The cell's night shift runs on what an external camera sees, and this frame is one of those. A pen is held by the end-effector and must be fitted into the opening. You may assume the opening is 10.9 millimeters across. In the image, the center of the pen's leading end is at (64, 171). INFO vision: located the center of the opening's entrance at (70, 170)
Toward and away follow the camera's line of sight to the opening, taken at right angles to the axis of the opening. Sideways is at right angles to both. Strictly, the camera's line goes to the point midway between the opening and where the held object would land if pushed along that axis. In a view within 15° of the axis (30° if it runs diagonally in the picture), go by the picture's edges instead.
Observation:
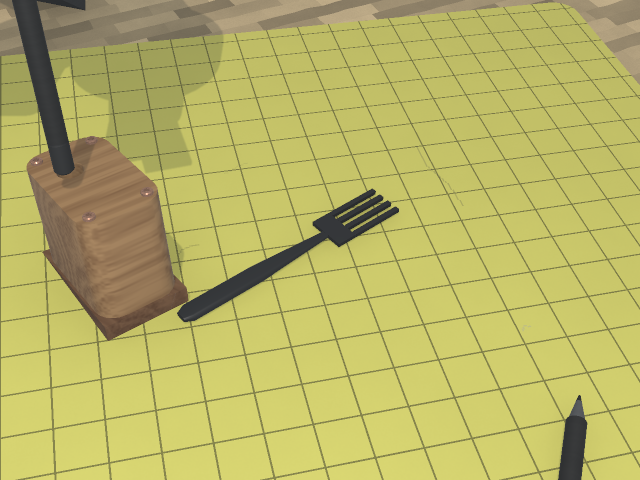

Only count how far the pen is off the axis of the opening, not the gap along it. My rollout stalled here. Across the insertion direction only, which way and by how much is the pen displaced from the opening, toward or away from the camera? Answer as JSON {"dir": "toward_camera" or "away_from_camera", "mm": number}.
{"dir": "toward_camera", "mm": 13.4}
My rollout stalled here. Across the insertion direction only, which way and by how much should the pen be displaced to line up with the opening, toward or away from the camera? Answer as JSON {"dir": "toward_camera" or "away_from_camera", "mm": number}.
{"dir": "away_from_camera", "mm": 13.4}
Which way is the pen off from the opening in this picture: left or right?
left
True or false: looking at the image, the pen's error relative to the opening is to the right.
False
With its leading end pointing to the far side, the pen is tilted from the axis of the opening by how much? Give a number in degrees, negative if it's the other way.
-2
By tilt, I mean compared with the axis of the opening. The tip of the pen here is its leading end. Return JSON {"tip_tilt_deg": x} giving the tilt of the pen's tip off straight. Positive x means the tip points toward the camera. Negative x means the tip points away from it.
{"tip_tilt_deg": 2}
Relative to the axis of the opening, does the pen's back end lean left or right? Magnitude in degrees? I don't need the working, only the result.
Right, 1 degree
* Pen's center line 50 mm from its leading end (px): (36, 50)
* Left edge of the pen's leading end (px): (56, 172)
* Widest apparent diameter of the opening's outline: 28 px
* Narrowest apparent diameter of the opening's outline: 15 px
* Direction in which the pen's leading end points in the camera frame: [0.03, 0.81, 0.59]
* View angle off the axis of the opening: 58 degrees
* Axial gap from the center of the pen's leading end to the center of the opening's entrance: 8.7 mm
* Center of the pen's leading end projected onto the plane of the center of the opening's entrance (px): (69, 189)
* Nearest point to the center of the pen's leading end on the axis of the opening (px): (65, 152)
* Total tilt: 2 degrees
